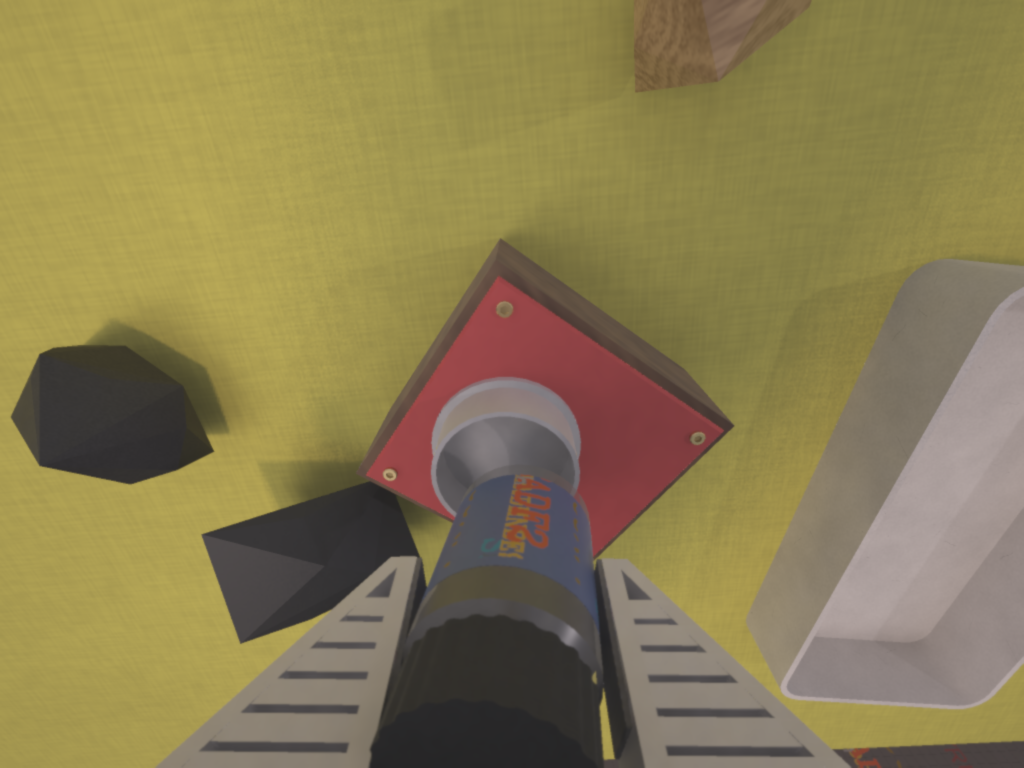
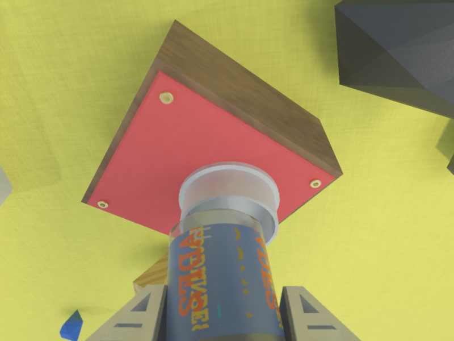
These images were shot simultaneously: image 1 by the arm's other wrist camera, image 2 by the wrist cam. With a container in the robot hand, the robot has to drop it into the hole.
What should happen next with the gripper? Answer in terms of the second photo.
Tilt the container's back end 7 degrees left and 7 degrees toward the camera, pivoting on its leading end. Shift the container 4.7 mm right and 7.3 mm away from the camera. Then push it straight in.
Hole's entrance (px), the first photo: (505, 477)
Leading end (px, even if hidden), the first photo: (524, 518)
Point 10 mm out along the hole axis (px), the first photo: (504, 504)
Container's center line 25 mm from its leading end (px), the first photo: (512, 597)
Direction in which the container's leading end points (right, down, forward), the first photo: [0.11, -0.31, 0.94]
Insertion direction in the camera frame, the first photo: [0.00, -0.43, 0.90]
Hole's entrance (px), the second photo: (229, 229)
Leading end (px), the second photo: (215, 231)
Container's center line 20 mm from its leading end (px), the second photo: (221, 291)
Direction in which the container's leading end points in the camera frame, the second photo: [-0.11, -0.75, 0.66]
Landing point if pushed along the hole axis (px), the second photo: (216, 216)
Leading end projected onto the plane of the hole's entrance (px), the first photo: (523, 500)

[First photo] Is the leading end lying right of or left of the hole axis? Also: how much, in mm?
4.5 mm right

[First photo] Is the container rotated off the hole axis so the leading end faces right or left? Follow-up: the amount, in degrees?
6 degrees right

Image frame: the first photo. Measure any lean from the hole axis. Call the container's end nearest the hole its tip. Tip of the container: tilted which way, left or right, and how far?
6° to the right

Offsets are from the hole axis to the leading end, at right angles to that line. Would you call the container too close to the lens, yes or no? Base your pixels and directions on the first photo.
No

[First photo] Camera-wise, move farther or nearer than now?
Nearer

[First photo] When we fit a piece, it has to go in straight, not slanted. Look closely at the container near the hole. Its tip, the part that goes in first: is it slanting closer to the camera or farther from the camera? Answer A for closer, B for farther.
B

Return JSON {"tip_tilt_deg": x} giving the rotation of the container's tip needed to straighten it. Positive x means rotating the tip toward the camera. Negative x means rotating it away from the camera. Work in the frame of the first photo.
{"tip_tilt_deg": 7}
